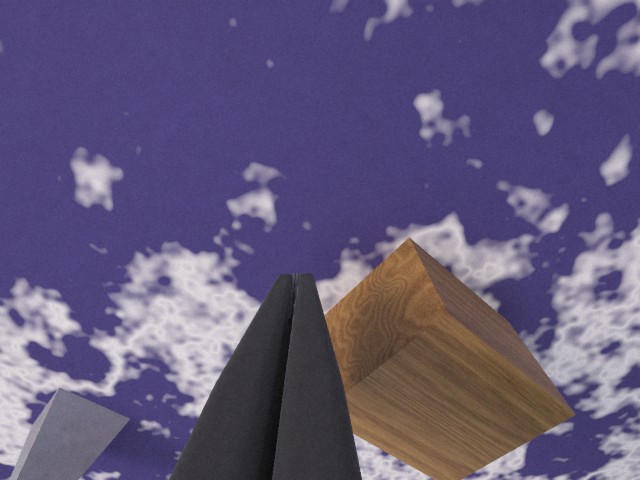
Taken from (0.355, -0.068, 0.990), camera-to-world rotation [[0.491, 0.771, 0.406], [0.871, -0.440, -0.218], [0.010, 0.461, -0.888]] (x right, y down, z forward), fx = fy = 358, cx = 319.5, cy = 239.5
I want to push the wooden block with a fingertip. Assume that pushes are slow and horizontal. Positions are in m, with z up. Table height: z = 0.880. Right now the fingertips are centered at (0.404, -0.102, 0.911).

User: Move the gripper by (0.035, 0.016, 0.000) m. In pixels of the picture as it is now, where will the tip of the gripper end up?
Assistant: (400, 359)

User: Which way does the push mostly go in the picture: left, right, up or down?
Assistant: right

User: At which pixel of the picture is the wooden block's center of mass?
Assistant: (428, 361)

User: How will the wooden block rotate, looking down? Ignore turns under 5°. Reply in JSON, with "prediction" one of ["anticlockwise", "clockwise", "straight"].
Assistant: {"prediction": "straight"}

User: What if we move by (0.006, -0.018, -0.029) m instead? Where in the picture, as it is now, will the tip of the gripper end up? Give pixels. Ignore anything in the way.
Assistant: (266, 282)

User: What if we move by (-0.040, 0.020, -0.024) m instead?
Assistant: (289, 115)
